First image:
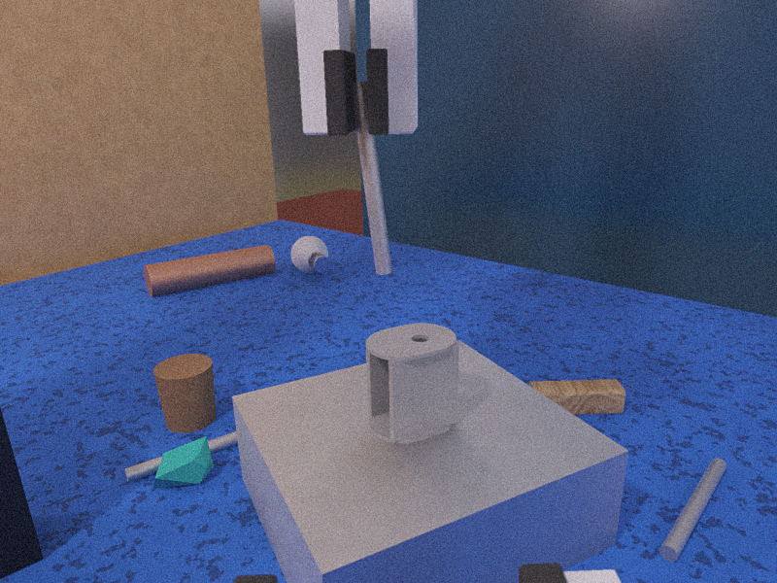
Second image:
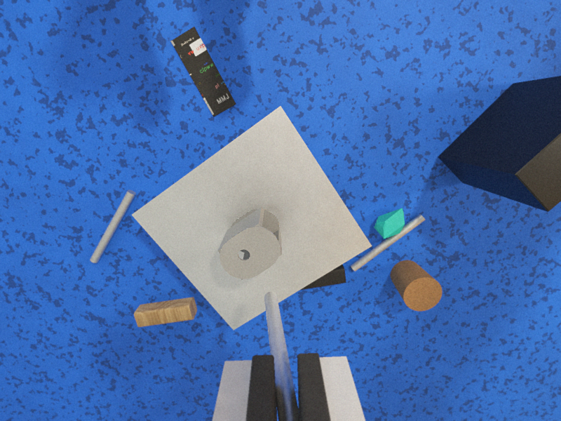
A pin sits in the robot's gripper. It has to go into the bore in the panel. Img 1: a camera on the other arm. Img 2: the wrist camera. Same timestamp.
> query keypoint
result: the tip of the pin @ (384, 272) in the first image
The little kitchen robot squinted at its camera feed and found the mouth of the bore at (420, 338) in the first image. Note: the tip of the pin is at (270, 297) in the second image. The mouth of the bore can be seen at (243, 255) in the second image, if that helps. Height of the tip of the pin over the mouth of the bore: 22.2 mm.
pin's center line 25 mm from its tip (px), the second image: (275, 330)
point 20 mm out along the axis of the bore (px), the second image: (239, 272)
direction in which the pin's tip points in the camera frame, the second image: [-0.12, -0.27, 0.95]
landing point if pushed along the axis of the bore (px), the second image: (271, 275)
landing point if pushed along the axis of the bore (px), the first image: (385, 324)

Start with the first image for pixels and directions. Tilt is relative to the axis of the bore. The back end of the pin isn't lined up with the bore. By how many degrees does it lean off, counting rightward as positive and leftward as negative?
-6°

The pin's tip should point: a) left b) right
a

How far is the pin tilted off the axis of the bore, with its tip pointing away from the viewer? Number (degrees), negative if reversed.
0

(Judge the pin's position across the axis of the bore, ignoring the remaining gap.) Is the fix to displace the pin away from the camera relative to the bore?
No

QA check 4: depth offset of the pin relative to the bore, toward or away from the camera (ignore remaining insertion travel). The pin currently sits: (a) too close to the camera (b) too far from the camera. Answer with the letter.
b

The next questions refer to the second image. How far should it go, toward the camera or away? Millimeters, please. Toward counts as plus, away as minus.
+10.4 mm

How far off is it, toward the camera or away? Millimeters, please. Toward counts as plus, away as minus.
-10.4 mm
